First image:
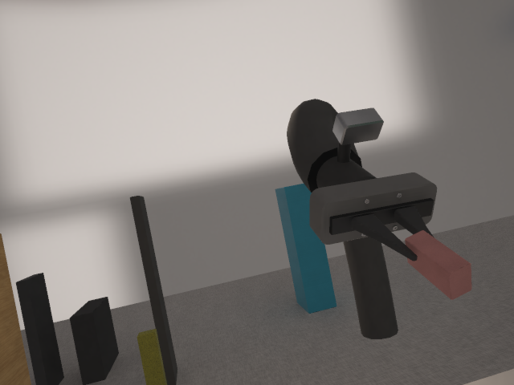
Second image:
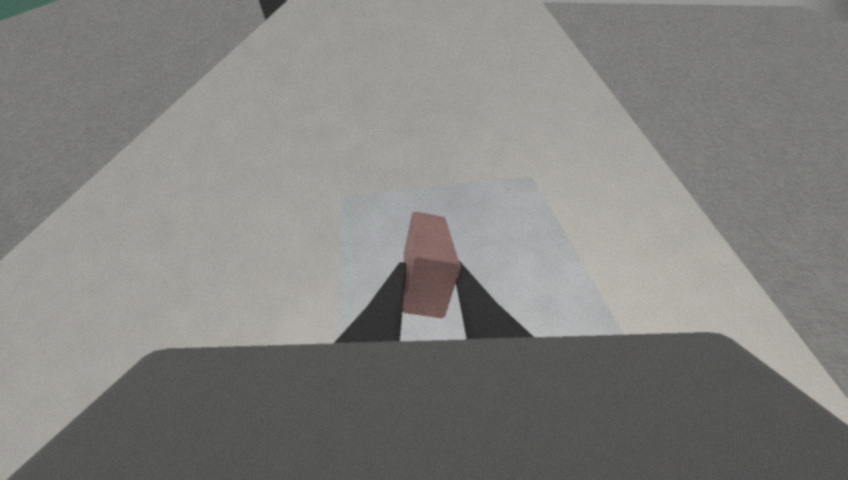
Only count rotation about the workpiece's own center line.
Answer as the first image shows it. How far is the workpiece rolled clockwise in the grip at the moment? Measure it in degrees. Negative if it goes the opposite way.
-14
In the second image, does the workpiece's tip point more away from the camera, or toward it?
away
